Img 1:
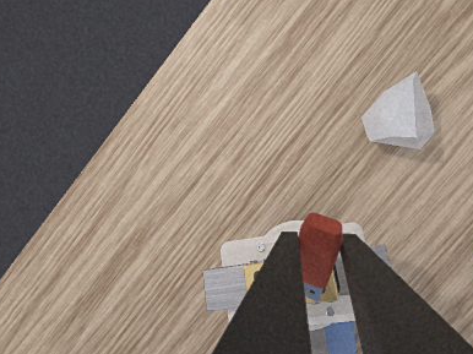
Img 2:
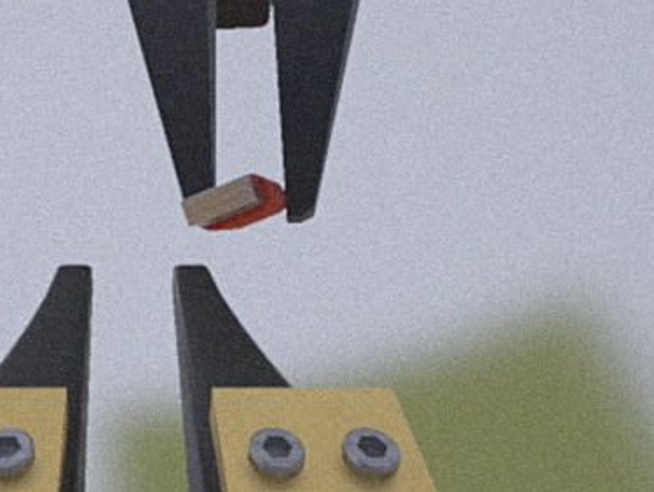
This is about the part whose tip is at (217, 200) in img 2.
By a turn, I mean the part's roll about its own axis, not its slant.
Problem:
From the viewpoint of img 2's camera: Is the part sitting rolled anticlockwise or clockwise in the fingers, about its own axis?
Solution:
Anticlockwise
